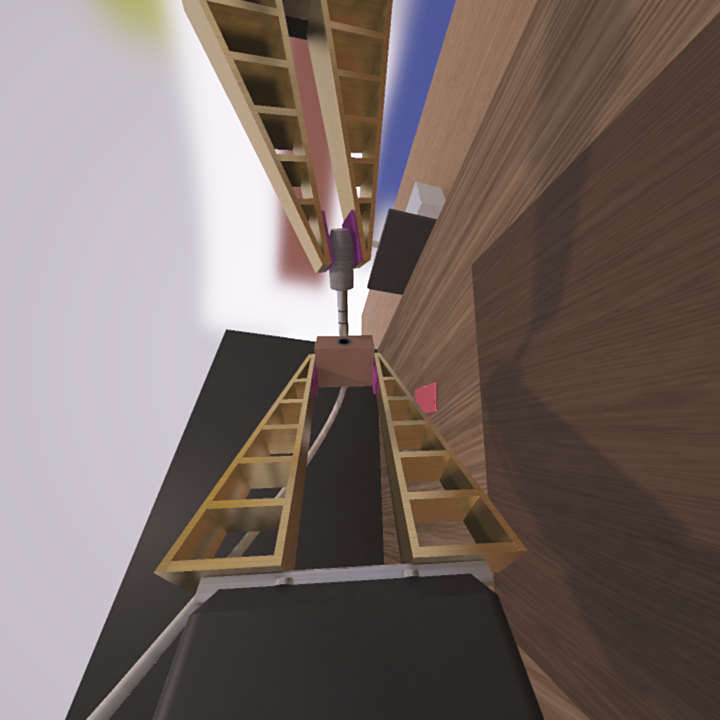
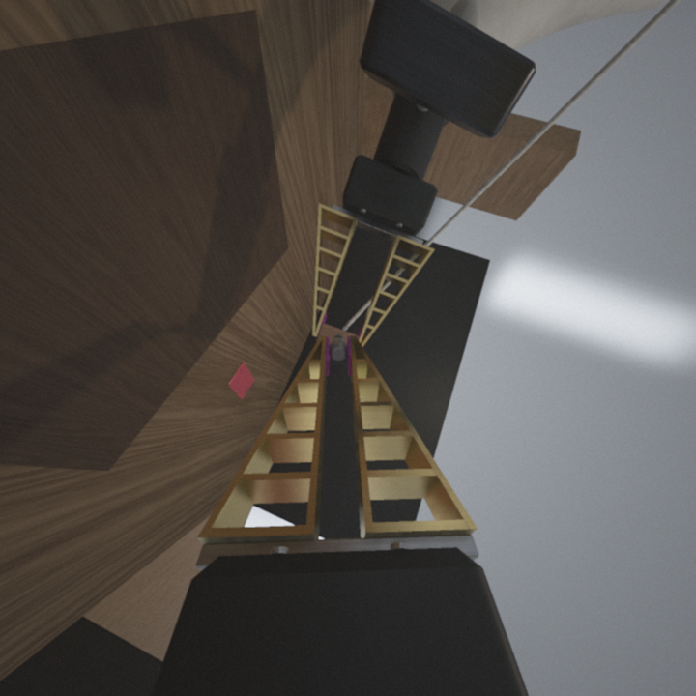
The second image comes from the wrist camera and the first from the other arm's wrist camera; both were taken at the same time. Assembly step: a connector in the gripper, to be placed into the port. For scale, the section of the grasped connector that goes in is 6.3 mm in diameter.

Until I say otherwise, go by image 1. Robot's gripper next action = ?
It's lined up and straight, so guide it straight in.
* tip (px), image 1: (343, 335)
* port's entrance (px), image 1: (344, 341)
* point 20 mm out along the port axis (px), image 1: (343, 312)
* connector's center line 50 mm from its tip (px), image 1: (340, 247)
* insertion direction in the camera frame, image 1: [-0.01, 0.80, 0.59]
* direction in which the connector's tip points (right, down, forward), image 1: [0.00, 0.82, 0.57]
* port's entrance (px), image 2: (338, 339)
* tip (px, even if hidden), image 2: (338, 340)
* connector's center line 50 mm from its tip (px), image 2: (338, 351)
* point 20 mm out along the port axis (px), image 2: (338, 342)
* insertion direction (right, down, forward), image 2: [-0.02, -0.16, 0.99]
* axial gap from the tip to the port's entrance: 0.5 cm
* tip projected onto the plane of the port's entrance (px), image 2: (338, 339)
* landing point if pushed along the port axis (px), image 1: (344, 341)
